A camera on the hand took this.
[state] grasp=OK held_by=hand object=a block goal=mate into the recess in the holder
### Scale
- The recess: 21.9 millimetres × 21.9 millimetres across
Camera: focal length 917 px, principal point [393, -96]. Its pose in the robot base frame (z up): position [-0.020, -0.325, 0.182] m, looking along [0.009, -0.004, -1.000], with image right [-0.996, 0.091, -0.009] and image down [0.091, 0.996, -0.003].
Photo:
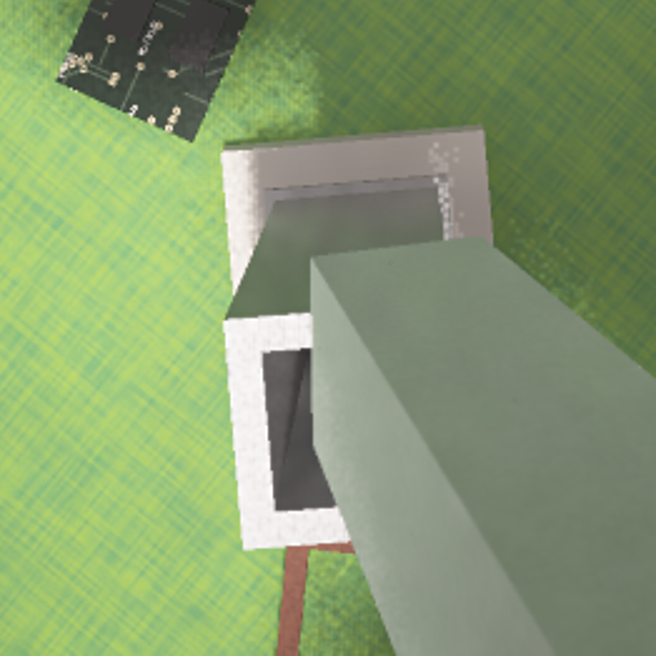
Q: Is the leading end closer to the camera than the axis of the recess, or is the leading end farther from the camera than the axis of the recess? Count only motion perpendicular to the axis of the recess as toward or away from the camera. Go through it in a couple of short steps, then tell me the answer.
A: Leading end at [397, 334], recess at [347, 425]
Gap along the axis ≈ 15.5 mm
Pushed straight in, it lands at [398, 280]
Its miss has a component of 147.8 px closer to the camera
Scale that way ≈ 7.37 px/mm
Offset = 147.8 / 7.37 = 20.1 mm
Final answer: Closer
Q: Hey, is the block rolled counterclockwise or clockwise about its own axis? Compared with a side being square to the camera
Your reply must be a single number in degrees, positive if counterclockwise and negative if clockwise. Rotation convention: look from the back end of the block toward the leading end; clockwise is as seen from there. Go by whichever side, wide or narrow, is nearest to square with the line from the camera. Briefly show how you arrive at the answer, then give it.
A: Across its leading end, its midline runs from [316, 346] to [474, 322]
Square to the camera, that would run from [331, 392] to [461, 278]
So it's rolled about 34° clockwise
Final answer: -34
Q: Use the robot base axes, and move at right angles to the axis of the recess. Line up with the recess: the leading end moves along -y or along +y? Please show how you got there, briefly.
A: Move right ≈ -5.6 mm, along [-0.99, 0.15, 0.00]
Move farther from the camera ≈ 20.1 mm, along [0.15, 0.99, 0.00]
y: -5.6 × 0.15 + 20.1 × 0.99 = 19.1 mm
Final answer: +y
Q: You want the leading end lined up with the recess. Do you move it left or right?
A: Left
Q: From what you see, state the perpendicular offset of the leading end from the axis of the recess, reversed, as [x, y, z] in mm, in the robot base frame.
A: [8.6, 19.0, 0.0]
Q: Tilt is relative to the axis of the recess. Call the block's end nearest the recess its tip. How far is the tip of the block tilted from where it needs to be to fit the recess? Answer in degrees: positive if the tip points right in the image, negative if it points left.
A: -18°
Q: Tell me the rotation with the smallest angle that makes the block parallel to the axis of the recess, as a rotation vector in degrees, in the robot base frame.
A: [0, 18, 0]
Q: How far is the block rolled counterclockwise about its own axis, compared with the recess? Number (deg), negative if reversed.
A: -4
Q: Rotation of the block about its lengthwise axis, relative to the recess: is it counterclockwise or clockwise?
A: Clockwise
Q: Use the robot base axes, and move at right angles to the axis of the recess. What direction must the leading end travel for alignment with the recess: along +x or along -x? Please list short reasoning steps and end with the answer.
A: Move right ≈ -5.6 mm, along [-0.99, 0.15, 0.00]
Move farther from the camera ≈ 20.1 mm, along [0.15, 0.99, 0.00]
x: -5.6 × -0.99 + 20.1 × 0.15 = 8.6 mm
Final answer: +x
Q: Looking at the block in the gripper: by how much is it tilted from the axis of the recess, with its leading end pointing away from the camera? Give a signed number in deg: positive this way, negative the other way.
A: 3
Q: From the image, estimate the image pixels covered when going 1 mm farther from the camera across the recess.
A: 7.4
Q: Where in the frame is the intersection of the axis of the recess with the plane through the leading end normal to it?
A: [340, 499]
